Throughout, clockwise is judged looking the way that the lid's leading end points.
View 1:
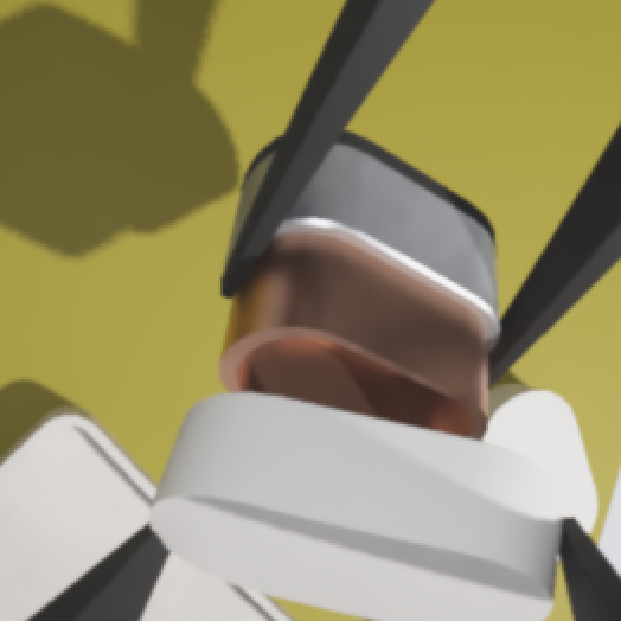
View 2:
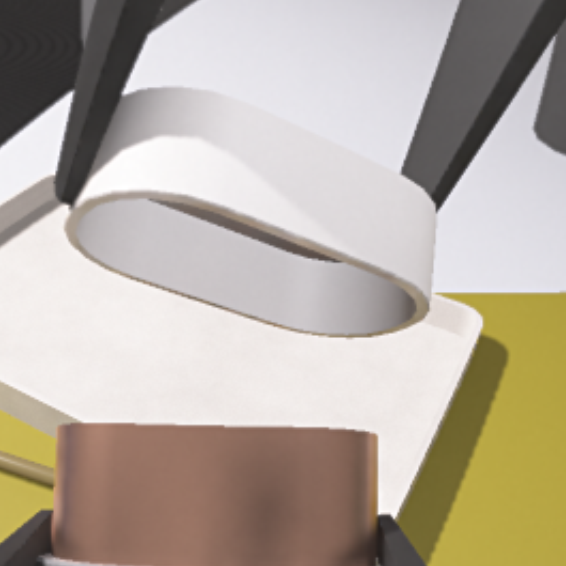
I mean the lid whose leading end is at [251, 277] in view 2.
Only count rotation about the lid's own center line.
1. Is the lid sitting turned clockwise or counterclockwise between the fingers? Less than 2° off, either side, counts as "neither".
clockwise
